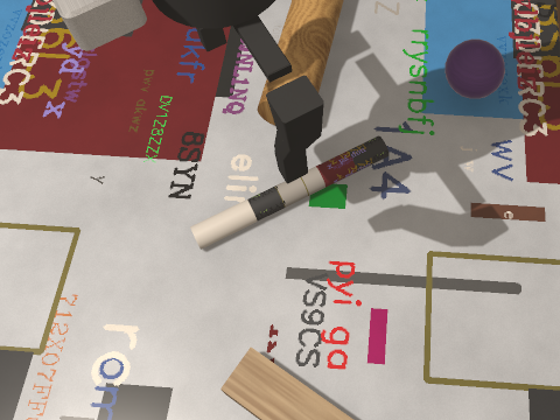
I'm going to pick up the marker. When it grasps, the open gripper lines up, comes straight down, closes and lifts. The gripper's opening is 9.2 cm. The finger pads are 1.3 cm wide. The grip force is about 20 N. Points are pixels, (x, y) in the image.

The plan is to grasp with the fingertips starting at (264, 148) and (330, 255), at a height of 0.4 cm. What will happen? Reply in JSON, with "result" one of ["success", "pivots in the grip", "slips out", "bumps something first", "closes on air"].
{"result": "success"}
